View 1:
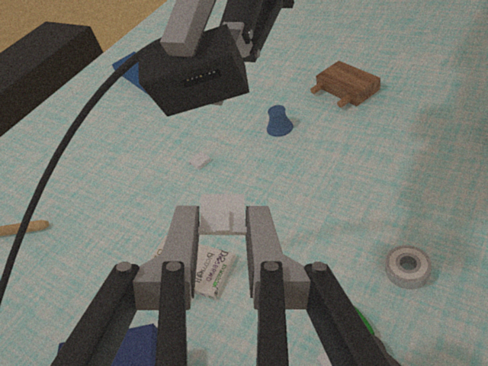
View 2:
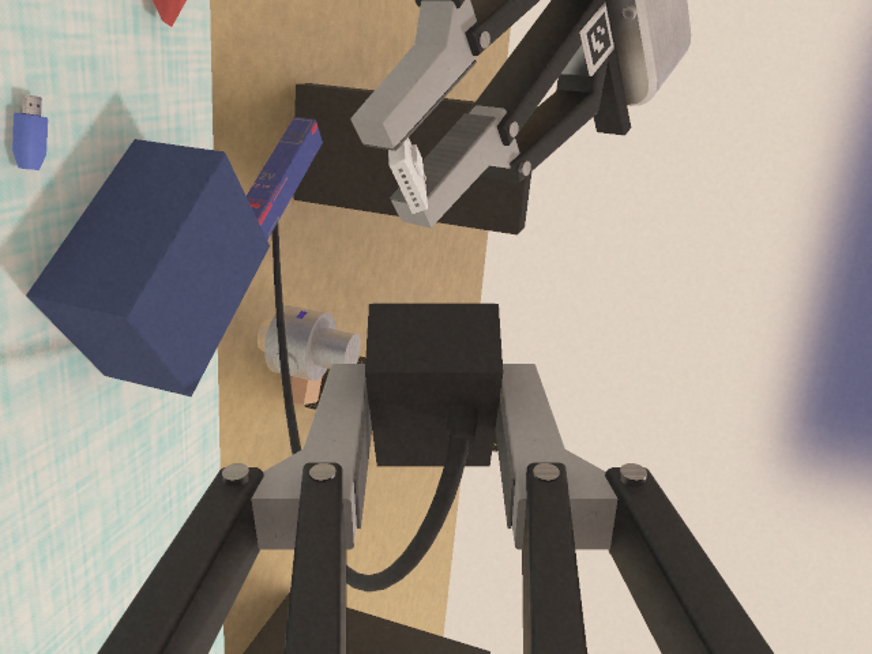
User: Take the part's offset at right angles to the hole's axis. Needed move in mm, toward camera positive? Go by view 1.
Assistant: 11.6 mm
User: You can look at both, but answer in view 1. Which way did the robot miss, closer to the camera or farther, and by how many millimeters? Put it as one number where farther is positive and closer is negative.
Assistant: +11.6 mm
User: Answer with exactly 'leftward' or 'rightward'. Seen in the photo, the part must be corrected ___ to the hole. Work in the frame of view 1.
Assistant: leftward
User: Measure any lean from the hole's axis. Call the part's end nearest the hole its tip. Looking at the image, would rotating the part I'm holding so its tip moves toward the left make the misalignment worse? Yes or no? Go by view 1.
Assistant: No
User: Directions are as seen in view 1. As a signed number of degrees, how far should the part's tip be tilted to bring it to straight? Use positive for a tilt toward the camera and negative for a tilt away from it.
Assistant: -6°
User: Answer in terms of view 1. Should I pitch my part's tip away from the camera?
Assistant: Yes.
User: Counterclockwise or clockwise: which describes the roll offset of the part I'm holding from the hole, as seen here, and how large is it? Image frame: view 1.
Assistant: Clockwise, 20°.
